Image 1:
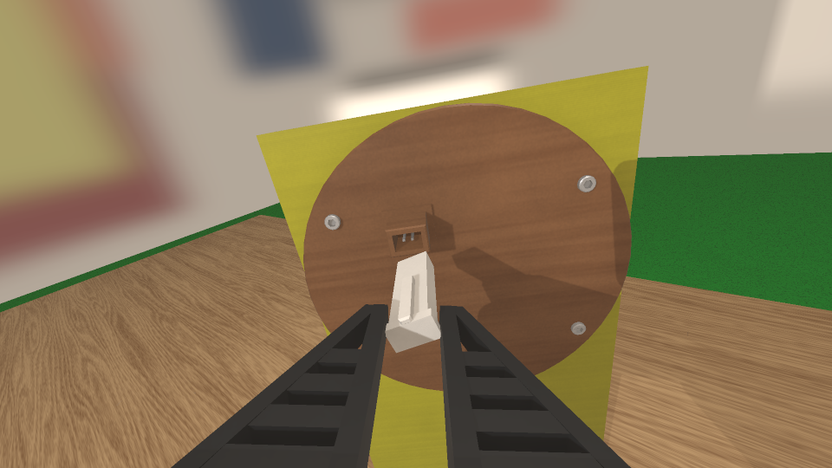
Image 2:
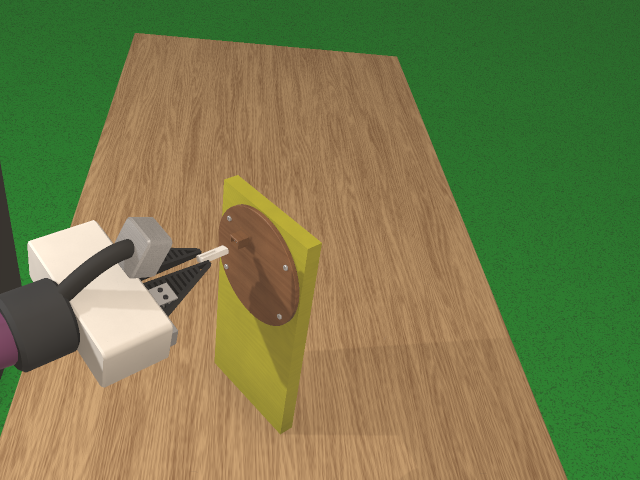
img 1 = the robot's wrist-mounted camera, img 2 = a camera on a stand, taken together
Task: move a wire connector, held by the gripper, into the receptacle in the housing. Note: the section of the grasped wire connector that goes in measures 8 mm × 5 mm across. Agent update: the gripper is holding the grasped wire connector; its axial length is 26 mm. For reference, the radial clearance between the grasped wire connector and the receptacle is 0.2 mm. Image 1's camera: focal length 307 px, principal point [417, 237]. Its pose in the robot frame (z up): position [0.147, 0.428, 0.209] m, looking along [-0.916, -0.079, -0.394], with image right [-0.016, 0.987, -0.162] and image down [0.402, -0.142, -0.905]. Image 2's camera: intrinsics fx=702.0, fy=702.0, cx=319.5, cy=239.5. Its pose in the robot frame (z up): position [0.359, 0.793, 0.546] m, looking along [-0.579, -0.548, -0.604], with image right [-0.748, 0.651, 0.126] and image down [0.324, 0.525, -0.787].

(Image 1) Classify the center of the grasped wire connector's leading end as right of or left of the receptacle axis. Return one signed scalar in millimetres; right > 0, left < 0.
2.6
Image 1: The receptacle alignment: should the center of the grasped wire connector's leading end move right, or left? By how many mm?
left, 2.6 mm
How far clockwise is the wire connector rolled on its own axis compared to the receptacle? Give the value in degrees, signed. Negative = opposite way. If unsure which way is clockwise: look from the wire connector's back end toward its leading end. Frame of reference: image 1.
-15
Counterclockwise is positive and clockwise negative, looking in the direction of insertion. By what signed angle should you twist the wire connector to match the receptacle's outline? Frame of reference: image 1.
-15°
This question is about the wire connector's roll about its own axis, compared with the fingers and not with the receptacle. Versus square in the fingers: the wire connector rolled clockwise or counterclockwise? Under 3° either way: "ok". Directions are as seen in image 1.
counterclockwise
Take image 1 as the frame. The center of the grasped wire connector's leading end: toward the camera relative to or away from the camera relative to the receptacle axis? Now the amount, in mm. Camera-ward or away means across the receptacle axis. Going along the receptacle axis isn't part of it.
away, 1.7 mm
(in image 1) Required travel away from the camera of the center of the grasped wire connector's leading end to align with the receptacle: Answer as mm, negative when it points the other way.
-1.7
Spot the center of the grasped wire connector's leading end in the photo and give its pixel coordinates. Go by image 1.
[415, 263]
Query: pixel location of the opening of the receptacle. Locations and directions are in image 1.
[407, 242]
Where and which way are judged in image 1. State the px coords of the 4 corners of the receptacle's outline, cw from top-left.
[391, 235], [420, 231], [423, 248], [395, 252]
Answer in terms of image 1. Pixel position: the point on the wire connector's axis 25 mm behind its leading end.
[413, 329]
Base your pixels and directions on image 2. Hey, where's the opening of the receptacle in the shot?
[233, 242]
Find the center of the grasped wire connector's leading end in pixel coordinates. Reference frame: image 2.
[225, 249]
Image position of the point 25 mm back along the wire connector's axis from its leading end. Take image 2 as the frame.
[200, 259]
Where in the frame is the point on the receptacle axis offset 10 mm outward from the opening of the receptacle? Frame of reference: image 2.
[224, 246]
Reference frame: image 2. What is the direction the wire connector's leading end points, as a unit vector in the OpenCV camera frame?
[0.75, -0.33, 0.57]
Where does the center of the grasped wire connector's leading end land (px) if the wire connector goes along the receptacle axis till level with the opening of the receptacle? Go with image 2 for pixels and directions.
[235, 245]
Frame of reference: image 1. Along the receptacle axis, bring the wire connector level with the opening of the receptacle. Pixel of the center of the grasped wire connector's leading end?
[416, 248]
